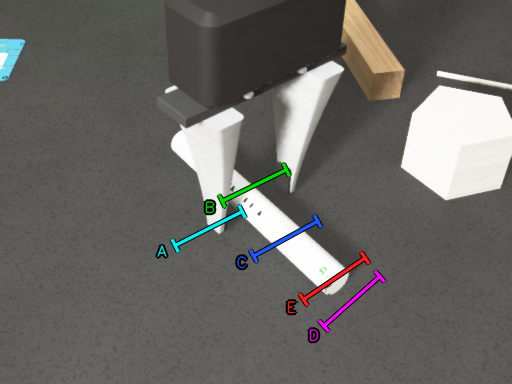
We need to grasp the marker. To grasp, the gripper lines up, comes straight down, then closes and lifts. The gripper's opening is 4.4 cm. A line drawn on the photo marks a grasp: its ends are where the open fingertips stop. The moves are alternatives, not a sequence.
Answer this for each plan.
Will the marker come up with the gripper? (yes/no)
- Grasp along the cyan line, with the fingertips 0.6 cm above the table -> no
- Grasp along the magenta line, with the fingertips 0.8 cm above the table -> no
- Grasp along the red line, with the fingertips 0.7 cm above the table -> yes
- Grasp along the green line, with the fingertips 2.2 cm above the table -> no
